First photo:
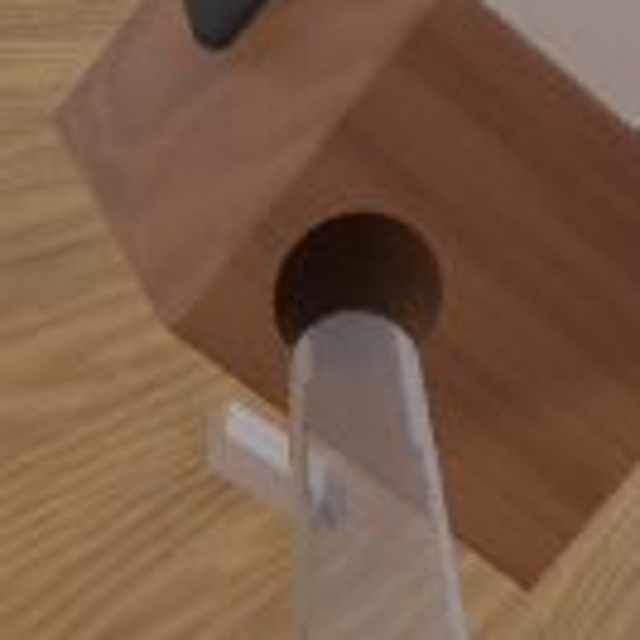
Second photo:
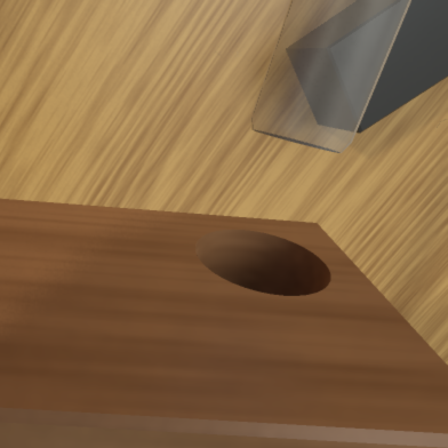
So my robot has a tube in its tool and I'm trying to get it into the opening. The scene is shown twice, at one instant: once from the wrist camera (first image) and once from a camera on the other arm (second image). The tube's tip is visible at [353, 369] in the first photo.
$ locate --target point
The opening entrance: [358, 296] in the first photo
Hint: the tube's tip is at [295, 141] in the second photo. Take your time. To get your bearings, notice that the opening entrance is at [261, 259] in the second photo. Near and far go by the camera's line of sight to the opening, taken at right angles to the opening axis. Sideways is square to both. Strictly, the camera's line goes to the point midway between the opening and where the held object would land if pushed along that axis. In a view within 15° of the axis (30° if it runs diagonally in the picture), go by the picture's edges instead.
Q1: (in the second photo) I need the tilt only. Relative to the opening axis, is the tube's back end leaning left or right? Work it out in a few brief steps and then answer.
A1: Tip at [295, 141]
10 mm back along its center line: [341, 19]
If it were straight, that would be at [333, 16]
The difference has a component of 8.9 px right
At about 13.4 px/mm, that's 8.9 / 13.4 = 0.7 mm
Its back end leans asin(0.7 / 10) = 4° that way, so its tip points left
Answer: right
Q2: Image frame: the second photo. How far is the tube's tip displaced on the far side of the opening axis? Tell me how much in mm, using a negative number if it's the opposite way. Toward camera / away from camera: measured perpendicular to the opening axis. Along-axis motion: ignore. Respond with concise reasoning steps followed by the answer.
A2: The second photo: tip at [295, 141], opening at [261, 259]
The first photo: tip at [353, 369], opening at [358, 296]
Let g be the gap along the axis, d the offset away from the second photo's camera, and s the offset to the right in the second photo
s ≈ -0.2 mm
In the second photo it looks 10.8 mm out along the axis: 0.9 g + 0.44 d = 10.8
In the first photo it looks -3.3 mm across the axis (right is positive): -0.97 d + 0.23 s = -3.3
Solving: g = 10.4 mm, d = 3.4 mm
Answer: 3.4
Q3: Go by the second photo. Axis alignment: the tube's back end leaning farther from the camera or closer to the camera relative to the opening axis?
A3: farther
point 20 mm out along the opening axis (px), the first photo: [438, 391]
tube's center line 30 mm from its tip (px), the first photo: [373, 572]
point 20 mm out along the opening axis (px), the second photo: [333, 24]
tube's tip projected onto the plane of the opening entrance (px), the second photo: [263, 244]
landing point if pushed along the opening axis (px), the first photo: [317, 321]
